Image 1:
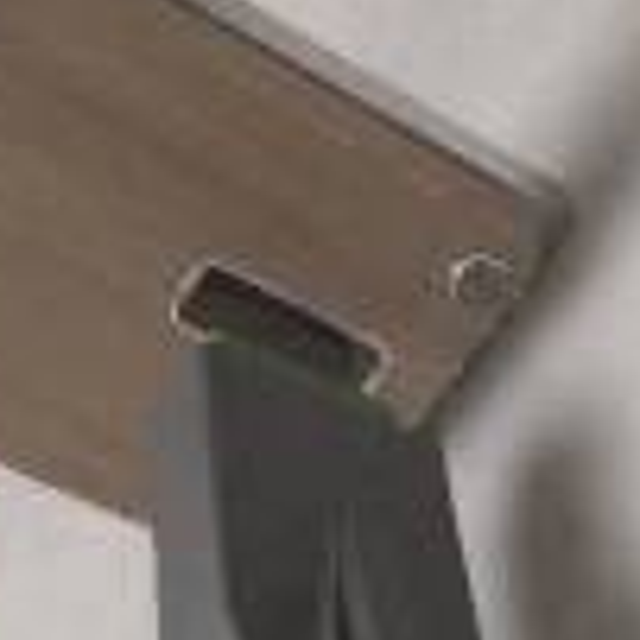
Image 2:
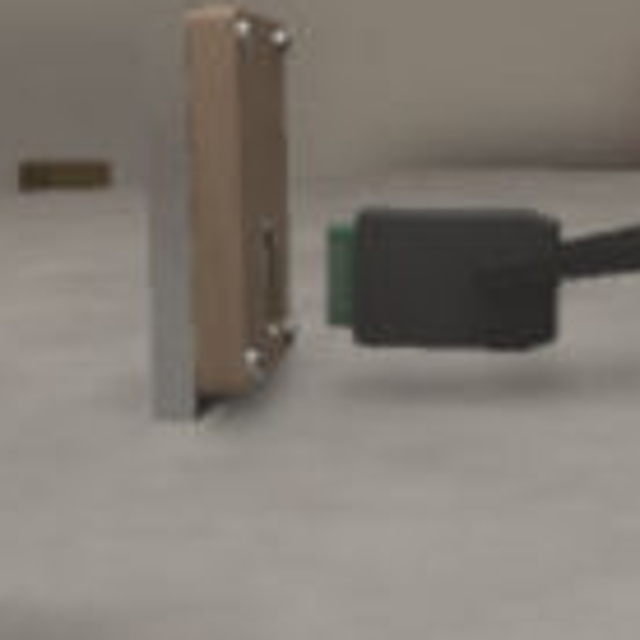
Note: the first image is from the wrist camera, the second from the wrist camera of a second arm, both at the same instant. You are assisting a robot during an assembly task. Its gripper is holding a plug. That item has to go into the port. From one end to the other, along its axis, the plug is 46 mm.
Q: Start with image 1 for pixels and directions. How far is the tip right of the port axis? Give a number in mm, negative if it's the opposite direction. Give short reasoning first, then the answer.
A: Tip at (291, 390), port at (282, 335)
Gap along the axis ≈ 11.8 mm
Pushed straight in, it lands at (282, 325)
Its miss has a component of 1.8 px right
Scale that way ≈ 9.87 px/mm
Offset = 1.8 / 9.87 = 0.2 mm
Answer: +0.2
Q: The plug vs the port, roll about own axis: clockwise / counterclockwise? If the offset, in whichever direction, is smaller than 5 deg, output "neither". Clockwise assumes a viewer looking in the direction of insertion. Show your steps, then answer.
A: Across its tip, its midline runs from (197, 347) to (381, 431)
Matched to the port, that would run from (197, 347) to (381, 431)
So it's rolled about 0°
Answer: neither
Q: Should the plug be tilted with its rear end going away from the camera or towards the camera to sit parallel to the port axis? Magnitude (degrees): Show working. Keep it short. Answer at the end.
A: Tip at (291, 390)
20 mm back along its center line: (310, 529)
If it were straight, that would be at (309, 516)
The difference has a component of 13.6 px away from the camera
At about 8.83 px/mm, that's 13.6 / 8.83 = 1.5 mm
Its rear end leans asin(1.5 / 20) = 4° that way, so its tip points towards the camera
Answer: 4 deg towards
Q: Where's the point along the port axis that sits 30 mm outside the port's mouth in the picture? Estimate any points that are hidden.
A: (307, 515)
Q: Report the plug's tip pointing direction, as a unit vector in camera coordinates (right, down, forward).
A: [-0.12, -0.75, 0.65]
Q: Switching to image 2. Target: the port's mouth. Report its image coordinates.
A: (271, 279)
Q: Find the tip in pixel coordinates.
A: (330, 274)
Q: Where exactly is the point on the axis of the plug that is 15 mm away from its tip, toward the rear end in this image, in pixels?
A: (403, 277)
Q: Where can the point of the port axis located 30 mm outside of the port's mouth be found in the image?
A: (419, 276)
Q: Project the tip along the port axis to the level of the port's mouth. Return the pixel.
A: (272, 275)
